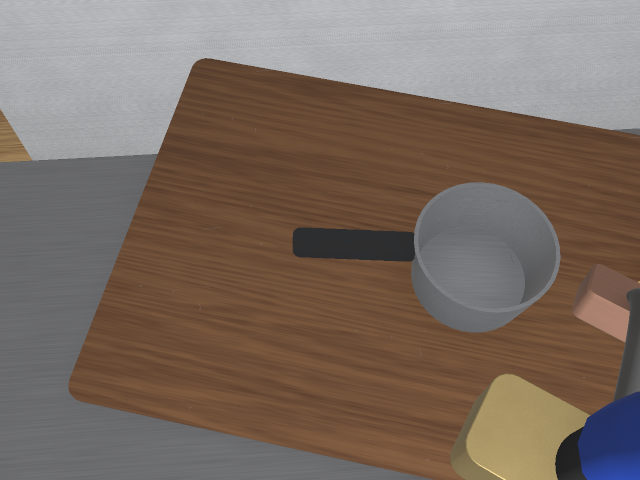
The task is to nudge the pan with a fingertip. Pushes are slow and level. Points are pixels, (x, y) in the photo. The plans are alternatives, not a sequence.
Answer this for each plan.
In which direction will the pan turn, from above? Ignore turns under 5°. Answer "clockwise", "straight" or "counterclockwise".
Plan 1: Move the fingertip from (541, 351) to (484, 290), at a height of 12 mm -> straight
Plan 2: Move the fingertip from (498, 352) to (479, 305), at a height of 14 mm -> straight
